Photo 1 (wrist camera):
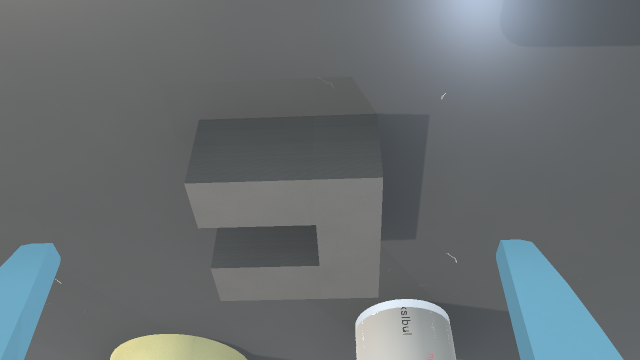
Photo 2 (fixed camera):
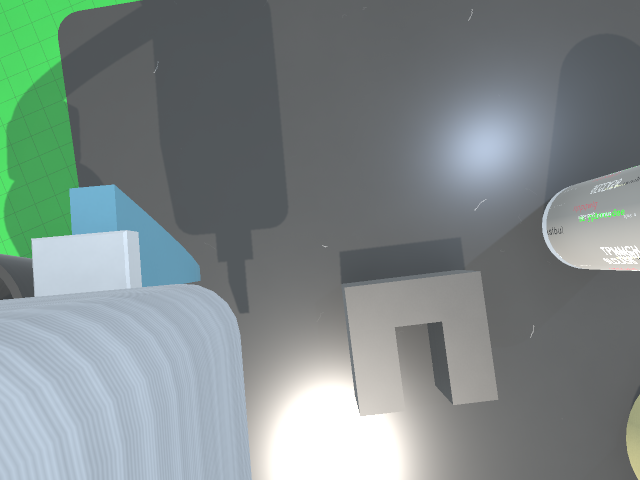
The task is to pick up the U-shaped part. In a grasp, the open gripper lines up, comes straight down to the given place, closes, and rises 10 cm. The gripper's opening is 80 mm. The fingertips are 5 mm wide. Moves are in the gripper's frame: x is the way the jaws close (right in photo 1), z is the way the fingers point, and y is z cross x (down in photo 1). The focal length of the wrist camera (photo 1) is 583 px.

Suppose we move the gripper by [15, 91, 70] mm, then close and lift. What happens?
The fingers miss it, and close on air.

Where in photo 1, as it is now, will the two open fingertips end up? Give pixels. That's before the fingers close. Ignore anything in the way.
[239, 249] and [452, 247]

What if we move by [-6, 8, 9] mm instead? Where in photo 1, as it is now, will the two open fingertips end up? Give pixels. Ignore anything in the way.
[55, 240] and [450, 237]

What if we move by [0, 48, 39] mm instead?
[157, 244] and [436, 241]
